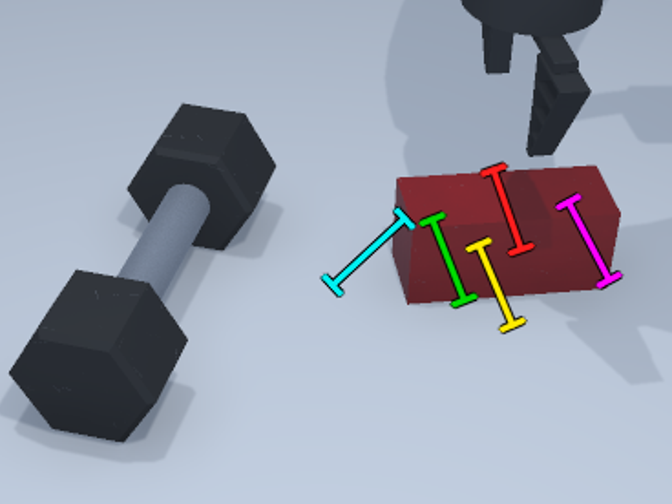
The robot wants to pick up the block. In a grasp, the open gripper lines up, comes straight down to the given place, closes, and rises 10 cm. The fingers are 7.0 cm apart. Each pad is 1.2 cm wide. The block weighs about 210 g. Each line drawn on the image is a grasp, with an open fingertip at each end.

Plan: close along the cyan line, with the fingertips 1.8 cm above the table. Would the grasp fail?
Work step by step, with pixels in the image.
Open fingertips: (332, 285) and (404, 218)
Way in: clear.
The fingers overlap it by 3.2 cm from their tips.
They only catch its edge, so the first finger pushes it aside.
Answer: Yes.
